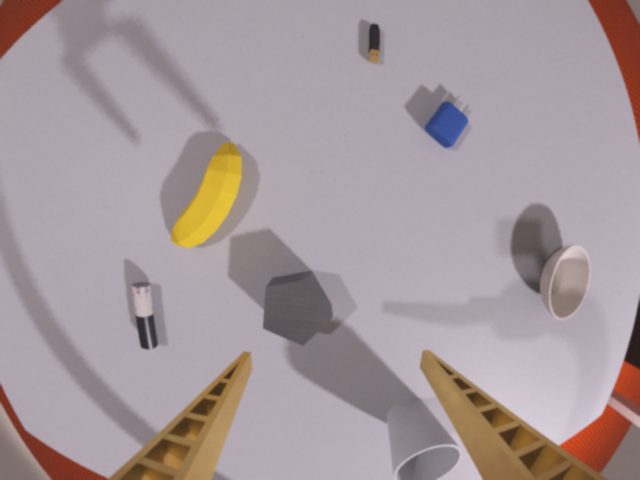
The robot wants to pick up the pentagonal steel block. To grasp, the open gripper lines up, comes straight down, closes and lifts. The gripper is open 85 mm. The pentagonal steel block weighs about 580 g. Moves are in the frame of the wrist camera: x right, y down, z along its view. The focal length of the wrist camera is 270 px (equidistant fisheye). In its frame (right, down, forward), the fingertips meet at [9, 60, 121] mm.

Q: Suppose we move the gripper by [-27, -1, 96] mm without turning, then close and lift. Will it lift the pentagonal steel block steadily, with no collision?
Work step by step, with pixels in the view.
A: Open fingertips: [247, 309] and [349, 311]
Their height above the table: 27 mm
Way in: clear.
The fingers overlap it by 5 mm from their tips.
Width at the pads: 56 mm
Once gripped, the pads press on it head-on.
Weight: about 580 g
Center of mass: [296, 306], 2 mm horizontally from the middle of where it's gripped
The pads can hold that.
Answer: Yes
